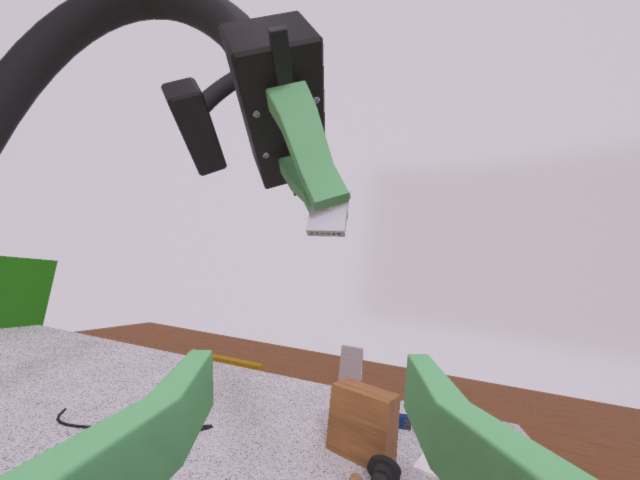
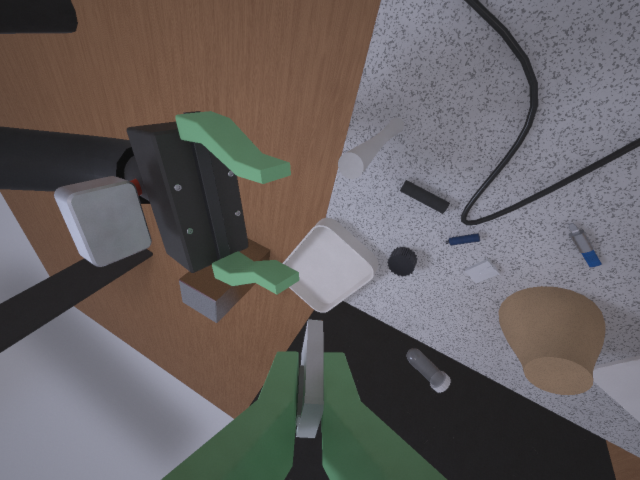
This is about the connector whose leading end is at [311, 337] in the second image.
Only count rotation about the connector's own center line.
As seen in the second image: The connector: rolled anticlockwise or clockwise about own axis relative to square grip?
Clockwise
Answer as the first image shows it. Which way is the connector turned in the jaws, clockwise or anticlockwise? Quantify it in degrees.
6 degrees anticlockwise
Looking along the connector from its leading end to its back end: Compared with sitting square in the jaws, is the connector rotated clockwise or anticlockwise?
Anticlockwise
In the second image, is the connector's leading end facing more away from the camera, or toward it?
Away
